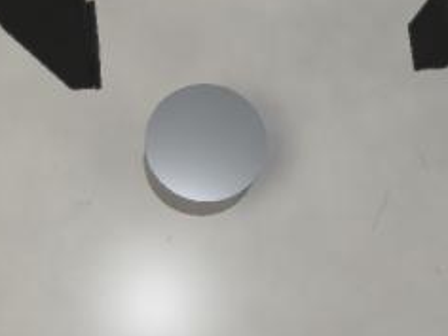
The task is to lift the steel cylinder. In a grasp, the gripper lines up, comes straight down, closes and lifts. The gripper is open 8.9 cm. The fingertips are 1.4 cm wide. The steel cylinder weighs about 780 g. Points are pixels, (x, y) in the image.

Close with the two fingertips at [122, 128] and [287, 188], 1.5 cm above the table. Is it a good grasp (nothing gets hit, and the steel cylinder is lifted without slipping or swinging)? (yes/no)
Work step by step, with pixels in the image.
Way in: clear.
The fingers overlap it by 2.1 cm from their tips.
Width at the pads: 5.9 cm
Once gripped, the pads press on it head-on.
Weight: about 780 g
Center of mass: [202, 151], 0.3 cm horizontally from the middle of where it's gripped
The pads can hold that.
Answer: yes
